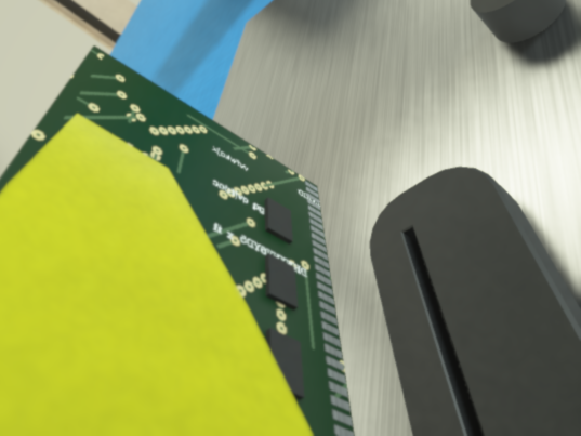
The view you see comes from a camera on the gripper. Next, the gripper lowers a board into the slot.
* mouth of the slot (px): (458, 387)
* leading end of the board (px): (334, 320)
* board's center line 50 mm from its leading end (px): (59, 180)
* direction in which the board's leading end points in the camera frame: [0.81, 0.48, 0.33]
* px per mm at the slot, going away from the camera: 5.9
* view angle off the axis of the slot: 32°
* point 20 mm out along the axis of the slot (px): (386, 348)
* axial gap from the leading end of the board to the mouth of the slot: 22.2 mm
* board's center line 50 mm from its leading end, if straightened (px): (66, 176)
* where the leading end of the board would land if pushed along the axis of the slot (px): (412, 362)

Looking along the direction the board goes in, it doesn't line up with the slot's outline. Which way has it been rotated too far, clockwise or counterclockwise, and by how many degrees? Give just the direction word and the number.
counterclockwise 3

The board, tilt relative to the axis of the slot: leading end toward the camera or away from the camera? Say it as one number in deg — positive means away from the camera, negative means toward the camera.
-6

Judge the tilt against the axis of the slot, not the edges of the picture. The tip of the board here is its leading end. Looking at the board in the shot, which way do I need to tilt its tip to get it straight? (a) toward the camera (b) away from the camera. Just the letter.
b

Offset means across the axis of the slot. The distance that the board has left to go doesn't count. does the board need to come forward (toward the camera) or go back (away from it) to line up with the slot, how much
forward, 9.9 mm

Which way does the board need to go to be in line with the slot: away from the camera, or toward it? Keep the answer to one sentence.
It needs to go toward the camera.
